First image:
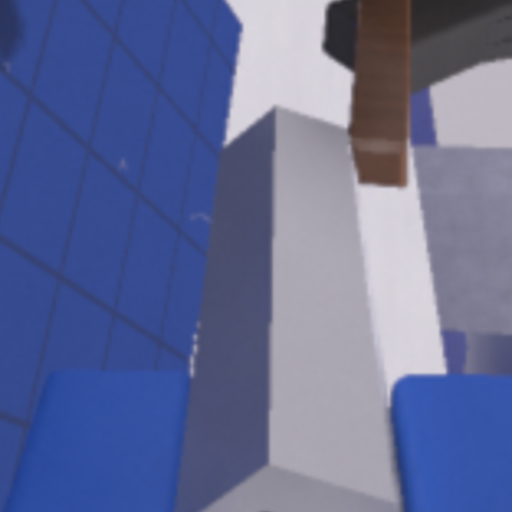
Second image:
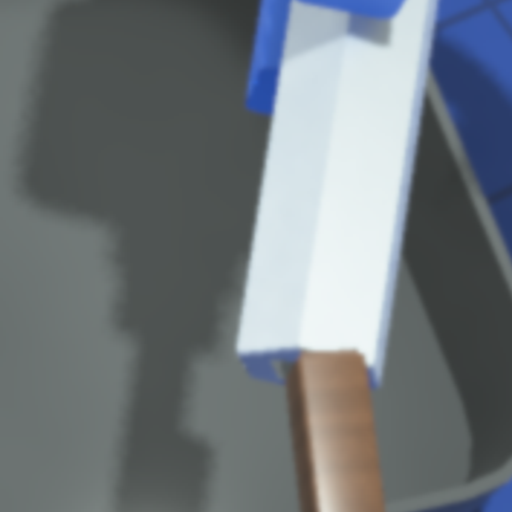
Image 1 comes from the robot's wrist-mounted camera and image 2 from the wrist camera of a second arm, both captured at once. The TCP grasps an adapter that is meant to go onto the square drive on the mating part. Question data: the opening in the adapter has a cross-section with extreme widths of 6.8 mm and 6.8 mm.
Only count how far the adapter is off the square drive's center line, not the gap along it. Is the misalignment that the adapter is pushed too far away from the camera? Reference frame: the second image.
Yes
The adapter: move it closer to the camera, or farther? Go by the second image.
Closer
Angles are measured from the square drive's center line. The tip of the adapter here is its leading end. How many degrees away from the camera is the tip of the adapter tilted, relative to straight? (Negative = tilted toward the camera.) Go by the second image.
3°
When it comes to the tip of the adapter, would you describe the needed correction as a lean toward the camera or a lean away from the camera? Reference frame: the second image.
Toward
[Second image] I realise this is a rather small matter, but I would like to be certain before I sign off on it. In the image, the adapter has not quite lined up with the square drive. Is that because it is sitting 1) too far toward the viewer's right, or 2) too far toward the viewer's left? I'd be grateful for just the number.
2
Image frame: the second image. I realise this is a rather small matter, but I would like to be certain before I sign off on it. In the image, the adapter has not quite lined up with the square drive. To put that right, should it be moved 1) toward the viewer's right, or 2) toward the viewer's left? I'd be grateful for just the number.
1
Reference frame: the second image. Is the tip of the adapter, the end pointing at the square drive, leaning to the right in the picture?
No
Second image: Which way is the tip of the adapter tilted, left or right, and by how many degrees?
Left, 15 degrees
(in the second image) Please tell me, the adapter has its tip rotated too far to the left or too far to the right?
Too far to the left.
